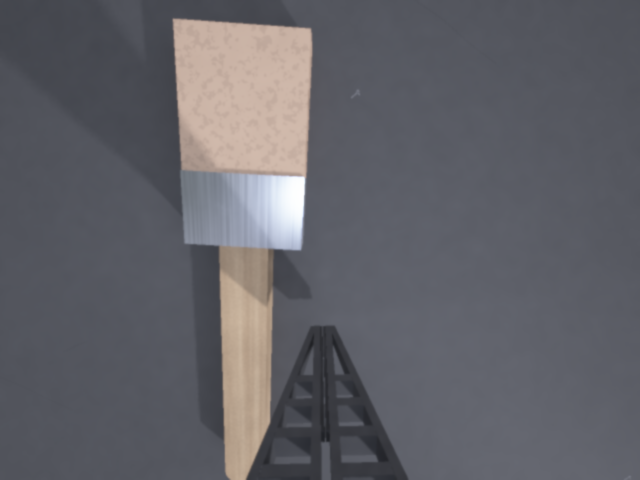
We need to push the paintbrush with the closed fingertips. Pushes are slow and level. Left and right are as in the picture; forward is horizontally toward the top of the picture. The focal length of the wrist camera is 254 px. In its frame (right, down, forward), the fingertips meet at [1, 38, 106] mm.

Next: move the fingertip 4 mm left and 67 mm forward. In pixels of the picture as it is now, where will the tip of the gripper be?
[310, 164]

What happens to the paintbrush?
It slides along with almost no turn.
